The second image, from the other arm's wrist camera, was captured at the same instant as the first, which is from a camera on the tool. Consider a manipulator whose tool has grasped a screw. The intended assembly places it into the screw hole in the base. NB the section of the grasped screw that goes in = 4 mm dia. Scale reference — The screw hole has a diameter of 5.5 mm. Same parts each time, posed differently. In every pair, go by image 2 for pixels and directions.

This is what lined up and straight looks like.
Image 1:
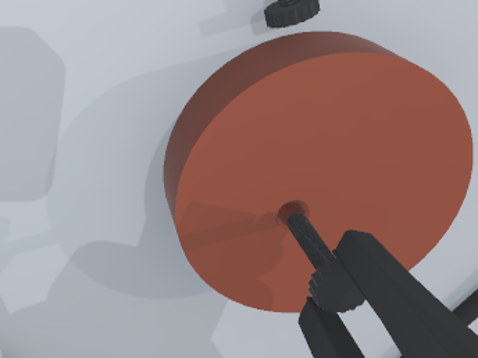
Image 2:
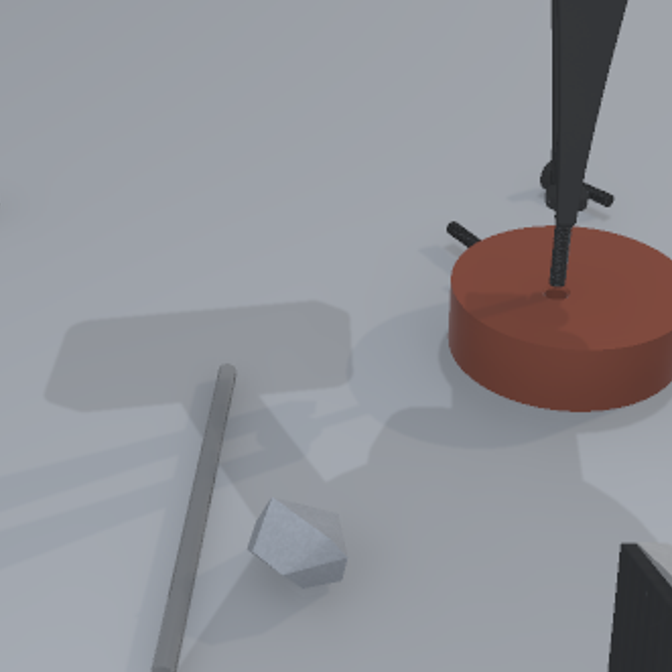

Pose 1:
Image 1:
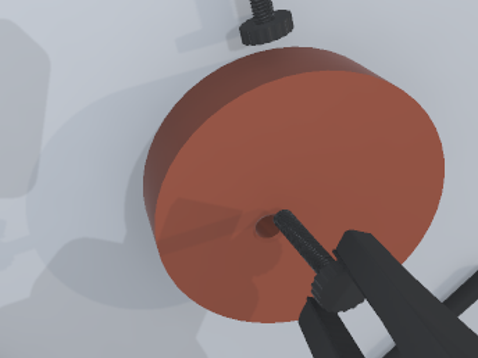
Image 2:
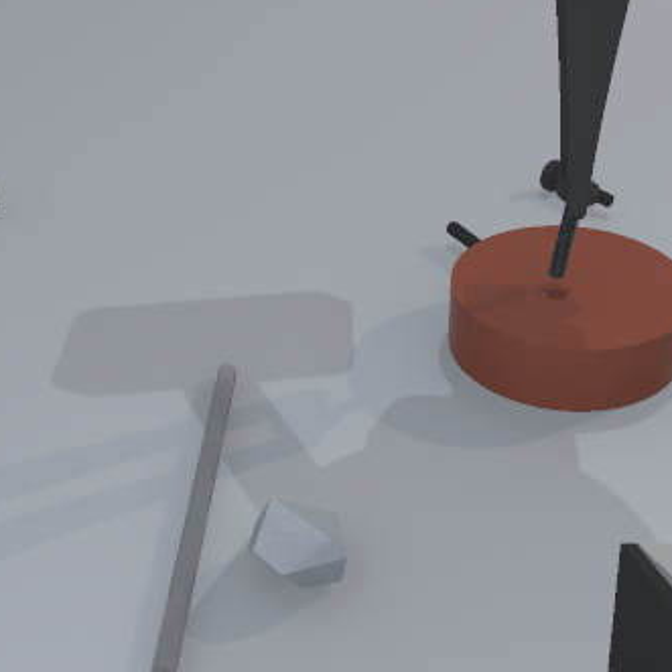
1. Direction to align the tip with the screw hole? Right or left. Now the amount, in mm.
right, 0.5 mm

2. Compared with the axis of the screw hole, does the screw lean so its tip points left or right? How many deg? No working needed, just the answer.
left, 7.4°

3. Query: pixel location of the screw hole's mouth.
(556, 292)
